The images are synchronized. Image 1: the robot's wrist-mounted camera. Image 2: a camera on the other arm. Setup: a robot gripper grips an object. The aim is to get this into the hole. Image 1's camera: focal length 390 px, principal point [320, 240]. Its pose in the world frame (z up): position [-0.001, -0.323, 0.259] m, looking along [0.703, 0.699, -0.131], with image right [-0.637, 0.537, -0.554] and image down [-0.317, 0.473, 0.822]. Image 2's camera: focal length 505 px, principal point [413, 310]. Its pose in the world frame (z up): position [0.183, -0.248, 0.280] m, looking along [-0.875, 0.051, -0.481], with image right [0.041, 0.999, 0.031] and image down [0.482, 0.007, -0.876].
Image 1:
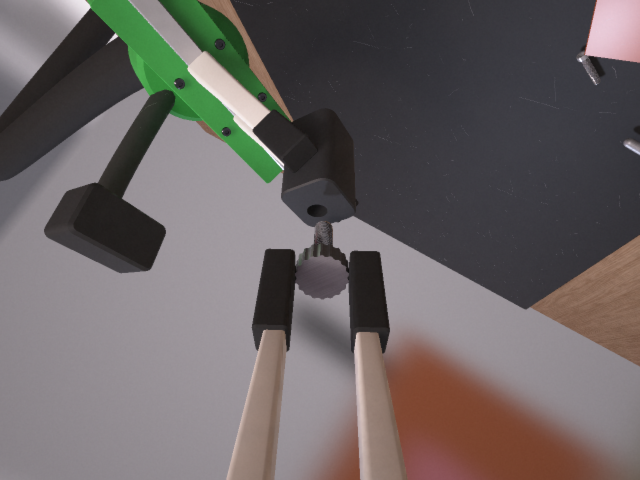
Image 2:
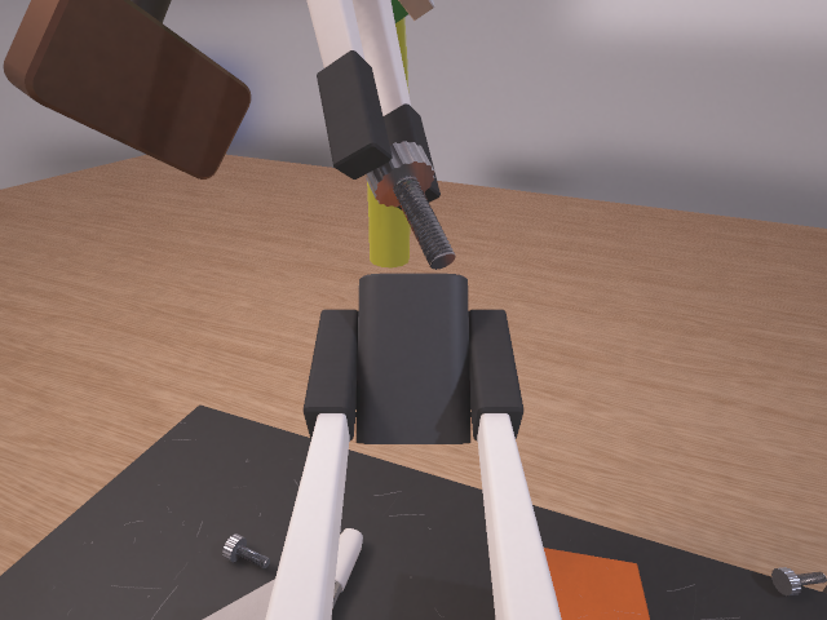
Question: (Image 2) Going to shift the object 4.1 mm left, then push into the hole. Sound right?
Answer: No. Swing the object's tail end 23 deg right and 12 deg to the near side, pivoting on its tip. Then make that move, and slide it straight in.
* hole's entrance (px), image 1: [317, 211]
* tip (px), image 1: [323, 228]
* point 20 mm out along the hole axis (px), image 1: [315, 265]
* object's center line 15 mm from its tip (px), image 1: [322, 253]
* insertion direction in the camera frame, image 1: [0.02, -0.84, 0.55]
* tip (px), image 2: [443, 261]
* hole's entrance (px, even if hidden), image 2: [423, 282]
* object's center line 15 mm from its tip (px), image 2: [415, 205]
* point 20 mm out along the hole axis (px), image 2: [423, 189]
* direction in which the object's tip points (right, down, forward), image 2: [0.38, 0.85, -0.37]
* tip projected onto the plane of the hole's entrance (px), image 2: [443, 282]
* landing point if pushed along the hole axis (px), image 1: [324, 217]
